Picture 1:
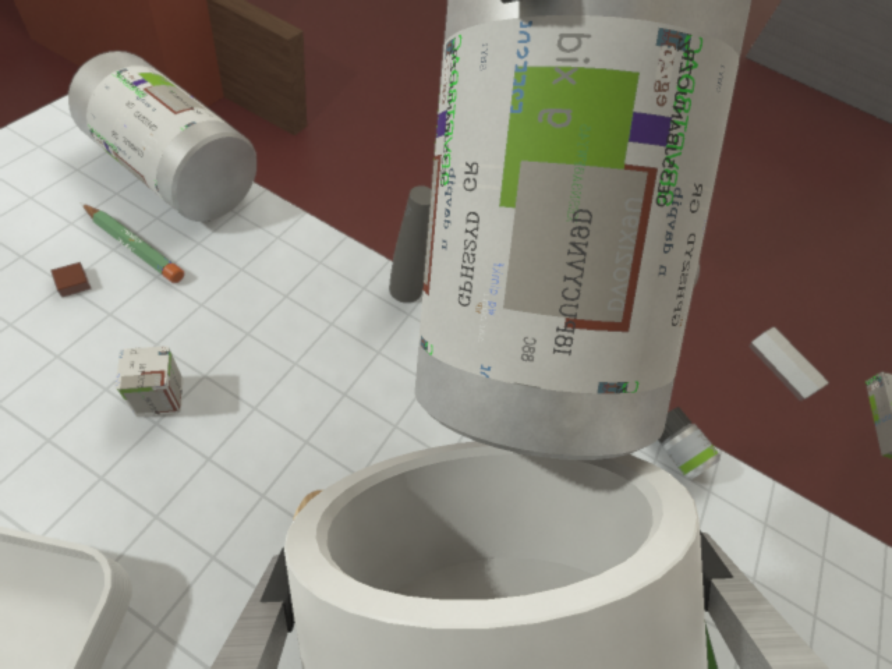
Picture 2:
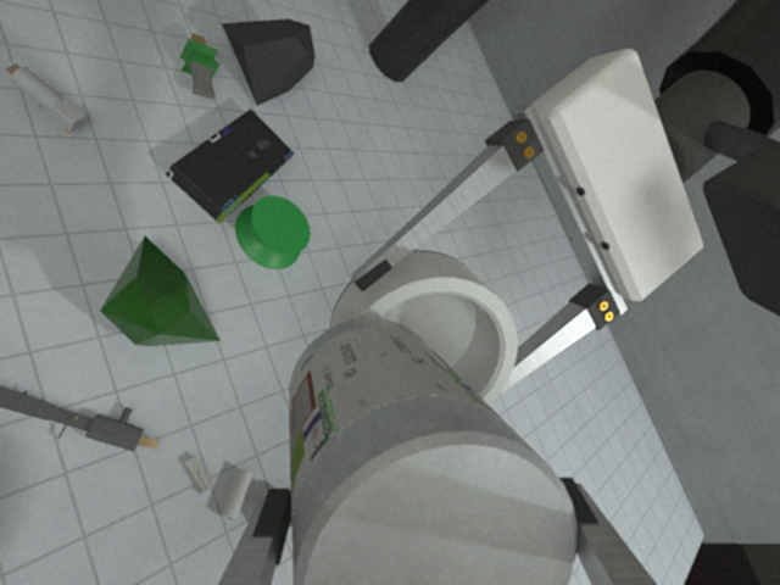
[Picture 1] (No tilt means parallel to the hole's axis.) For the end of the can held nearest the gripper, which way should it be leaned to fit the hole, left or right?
left
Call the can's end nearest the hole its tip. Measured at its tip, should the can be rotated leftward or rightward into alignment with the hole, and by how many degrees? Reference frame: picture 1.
Rightward, 12°
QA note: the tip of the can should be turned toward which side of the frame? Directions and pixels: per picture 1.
Right
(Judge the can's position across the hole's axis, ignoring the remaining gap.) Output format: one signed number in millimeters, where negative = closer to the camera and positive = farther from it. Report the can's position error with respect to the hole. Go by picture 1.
30.1
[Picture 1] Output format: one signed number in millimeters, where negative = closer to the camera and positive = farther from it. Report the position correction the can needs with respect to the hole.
-30.1
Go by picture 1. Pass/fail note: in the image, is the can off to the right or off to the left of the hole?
Off to the right
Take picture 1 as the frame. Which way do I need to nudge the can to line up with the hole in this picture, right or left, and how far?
Left, 14.2 mm
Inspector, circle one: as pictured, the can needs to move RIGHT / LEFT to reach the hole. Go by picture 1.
Left
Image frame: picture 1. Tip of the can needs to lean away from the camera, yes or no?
No
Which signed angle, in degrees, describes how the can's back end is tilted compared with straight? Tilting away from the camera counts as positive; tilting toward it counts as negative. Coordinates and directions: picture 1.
-6°
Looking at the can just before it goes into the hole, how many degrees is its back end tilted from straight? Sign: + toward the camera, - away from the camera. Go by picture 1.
+6°
